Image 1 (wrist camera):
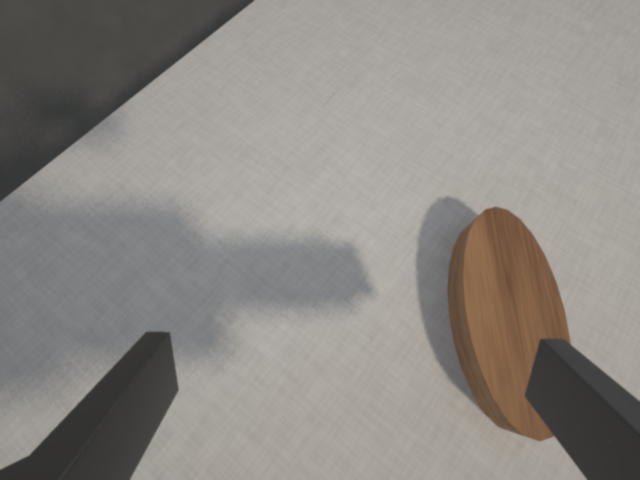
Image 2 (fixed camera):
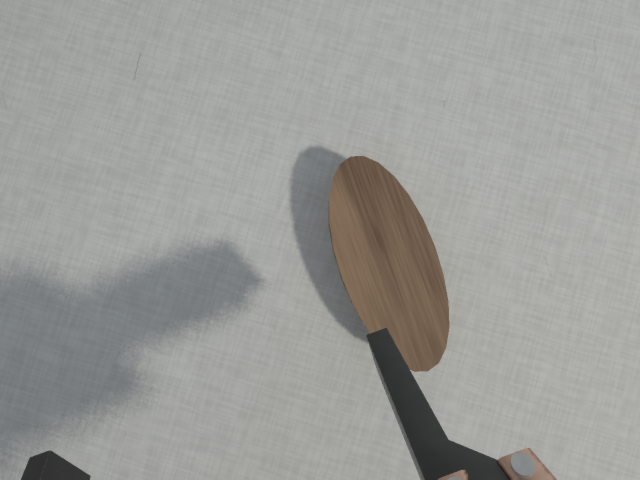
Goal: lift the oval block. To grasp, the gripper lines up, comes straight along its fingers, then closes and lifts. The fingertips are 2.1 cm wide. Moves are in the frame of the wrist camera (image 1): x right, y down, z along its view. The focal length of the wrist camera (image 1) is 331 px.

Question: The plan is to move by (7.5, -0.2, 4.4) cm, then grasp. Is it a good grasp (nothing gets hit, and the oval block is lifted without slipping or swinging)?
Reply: Yes
